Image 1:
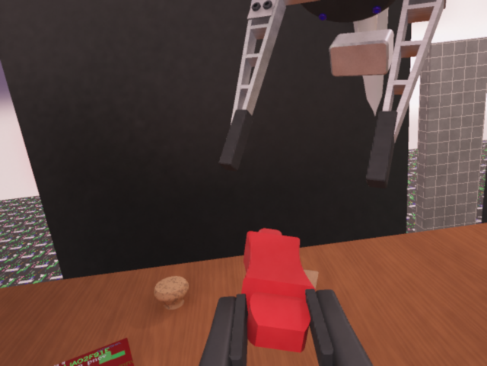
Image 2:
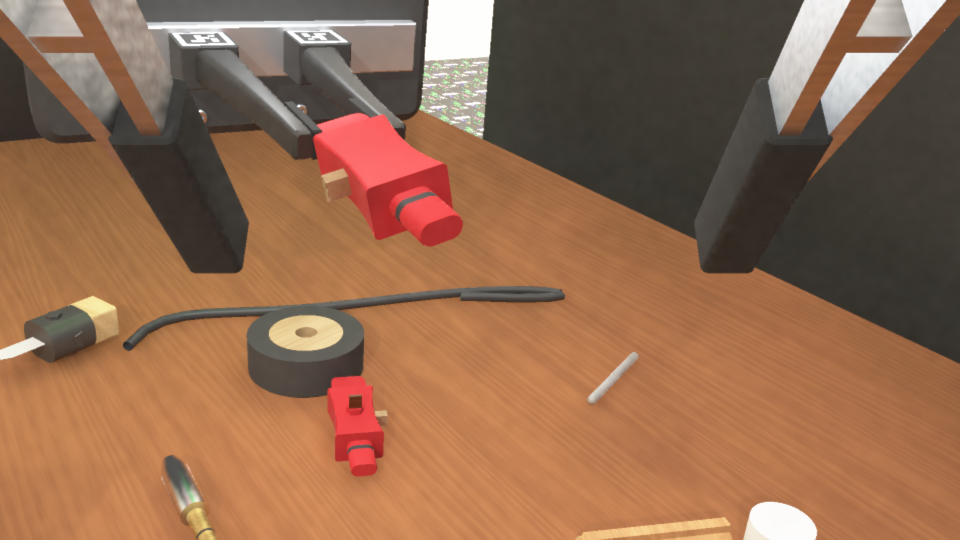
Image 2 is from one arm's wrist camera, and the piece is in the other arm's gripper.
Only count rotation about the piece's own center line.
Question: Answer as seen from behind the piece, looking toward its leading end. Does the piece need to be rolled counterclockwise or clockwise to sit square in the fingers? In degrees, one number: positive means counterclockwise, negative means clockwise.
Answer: +13
